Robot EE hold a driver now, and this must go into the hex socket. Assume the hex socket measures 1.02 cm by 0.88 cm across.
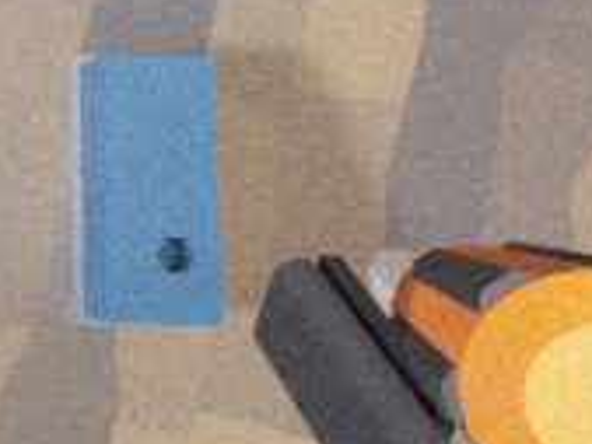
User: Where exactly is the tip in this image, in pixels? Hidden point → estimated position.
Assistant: (397, 273)

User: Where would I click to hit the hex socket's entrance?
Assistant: (176, 255)

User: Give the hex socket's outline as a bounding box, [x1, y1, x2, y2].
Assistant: [157, 237, 195, 273]

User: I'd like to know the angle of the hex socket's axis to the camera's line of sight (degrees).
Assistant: 23

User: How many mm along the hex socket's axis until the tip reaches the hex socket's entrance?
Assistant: 90.2 mm

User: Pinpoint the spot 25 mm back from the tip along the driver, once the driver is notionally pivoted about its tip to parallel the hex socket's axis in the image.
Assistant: (499, 284)

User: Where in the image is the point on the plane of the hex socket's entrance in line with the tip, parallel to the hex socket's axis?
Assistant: (176, 251)

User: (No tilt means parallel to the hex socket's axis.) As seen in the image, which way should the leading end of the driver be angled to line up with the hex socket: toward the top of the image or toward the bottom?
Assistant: bottom

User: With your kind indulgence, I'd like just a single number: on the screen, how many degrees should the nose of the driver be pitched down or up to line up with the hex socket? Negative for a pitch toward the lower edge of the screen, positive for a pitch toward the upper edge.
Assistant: -3°

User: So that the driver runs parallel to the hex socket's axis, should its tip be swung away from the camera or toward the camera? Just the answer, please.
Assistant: toward

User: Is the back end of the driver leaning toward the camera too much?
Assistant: Yes
